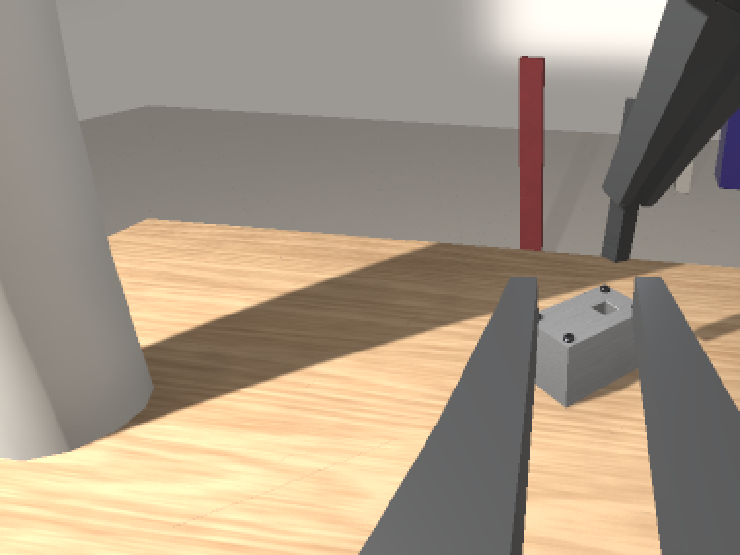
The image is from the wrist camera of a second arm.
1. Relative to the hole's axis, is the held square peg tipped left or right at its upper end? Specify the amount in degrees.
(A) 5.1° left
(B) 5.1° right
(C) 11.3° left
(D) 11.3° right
B
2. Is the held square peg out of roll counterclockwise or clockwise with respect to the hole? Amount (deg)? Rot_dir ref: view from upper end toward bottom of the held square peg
Can't tell exactly from this view: probably between 34.0° clockwise and 11.0° counterclockwise. I'd look again from closer, or from another side.
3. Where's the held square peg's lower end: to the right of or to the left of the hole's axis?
Right
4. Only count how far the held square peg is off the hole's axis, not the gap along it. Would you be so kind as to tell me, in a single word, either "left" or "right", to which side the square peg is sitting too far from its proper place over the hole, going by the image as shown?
right
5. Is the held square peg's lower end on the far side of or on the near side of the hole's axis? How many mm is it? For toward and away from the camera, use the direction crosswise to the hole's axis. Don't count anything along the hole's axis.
Hard to tell from this view: probably between 5.0 mm to the near side and 5.0 mm to the far side. I'd look again from closer, or from another side.
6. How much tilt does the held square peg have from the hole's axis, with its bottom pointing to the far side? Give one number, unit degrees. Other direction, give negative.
-5.6
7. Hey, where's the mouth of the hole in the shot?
(605,307)
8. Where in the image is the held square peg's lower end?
(615,257)
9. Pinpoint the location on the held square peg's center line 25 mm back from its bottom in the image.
(622,214)
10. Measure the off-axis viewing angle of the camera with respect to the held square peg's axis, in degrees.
70.8°
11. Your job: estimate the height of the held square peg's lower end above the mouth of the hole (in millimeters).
32.9 mm
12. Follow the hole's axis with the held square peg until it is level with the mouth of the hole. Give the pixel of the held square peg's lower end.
(611,309)
